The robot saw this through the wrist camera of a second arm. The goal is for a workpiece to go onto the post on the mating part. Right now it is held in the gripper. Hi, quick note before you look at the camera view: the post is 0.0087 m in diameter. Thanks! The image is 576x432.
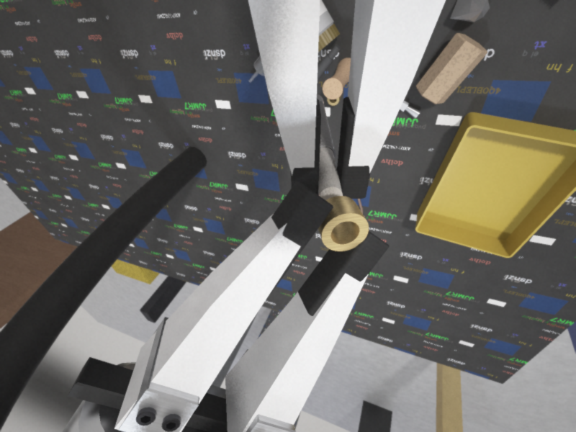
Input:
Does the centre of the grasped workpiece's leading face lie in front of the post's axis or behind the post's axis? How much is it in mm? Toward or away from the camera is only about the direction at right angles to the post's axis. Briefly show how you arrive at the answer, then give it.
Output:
Leading end at (336, 214), post at (331, 196)
Gap along the axis ≈ 9.5 mm
Pushed straight on, it lands at (333, 198)
Its miss has a component of 2.8 px away from the viewer
Scale that way ≈ 2.08 px/mm
Offset = 2.8 / 2.08 = 1.3 mm
Final answer: behind, 1.3 mm
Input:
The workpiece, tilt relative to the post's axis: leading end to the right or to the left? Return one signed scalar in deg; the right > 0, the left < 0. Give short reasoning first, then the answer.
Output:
Leading end at (336, 214)
10 mm back along its center line: (344, 231)
If it were straight, that would be at (339, 233)
The difference has a component of 5.1 px to the right
At about 3.05 px/mm, that's 5.1 / 3.05 = 1.7 mm
Its back end leans asin(1.7 / 10) = 10° that way, so its leading end points to the left
Final answer: -10
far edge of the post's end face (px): (332, 205)
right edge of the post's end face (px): (342, 194)
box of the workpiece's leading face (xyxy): [314, 195, 357, 231]
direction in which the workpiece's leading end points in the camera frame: [-0.14, -0.57, 0.81]
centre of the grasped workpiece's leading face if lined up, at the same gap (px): (333, 211)
